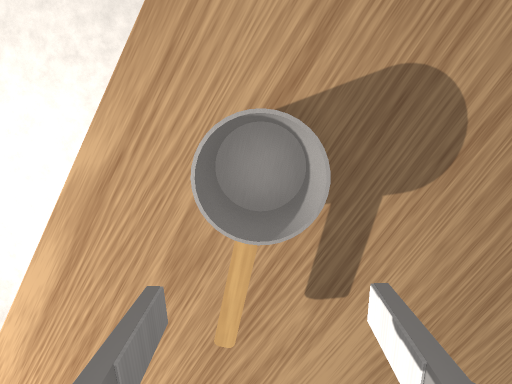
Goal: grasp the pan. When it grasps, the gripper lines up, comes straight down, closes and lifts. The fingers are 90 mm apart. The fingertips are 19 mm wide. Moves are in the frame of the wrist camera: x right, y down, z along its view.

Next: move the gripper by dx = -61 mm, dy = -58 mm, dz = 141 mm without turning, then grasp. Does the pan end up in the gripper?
Yes
